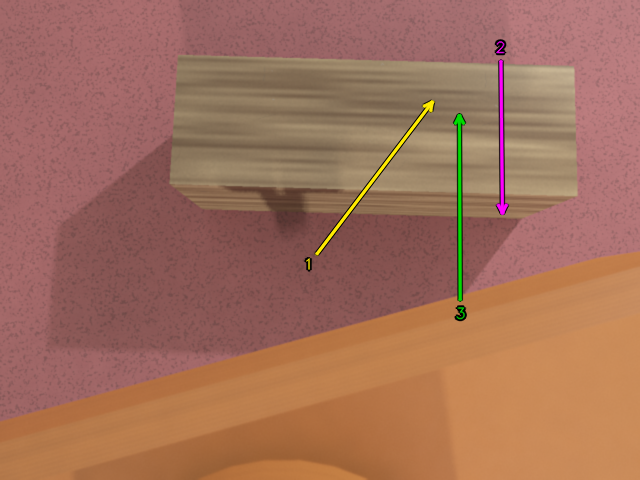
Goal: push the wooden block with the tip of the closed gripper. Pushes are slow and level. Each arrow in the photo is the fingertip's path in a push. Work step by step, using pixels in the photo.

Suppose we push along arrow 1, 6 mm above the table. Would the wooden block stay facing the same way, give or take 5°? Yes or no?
Center of mass: [367, 145]
Path: [316, 253] to [432, 102]
Looking along the push, its line passes 8 mm right of the center of mass.
Pushing on the right turns it counterclockwise.
Answer: No
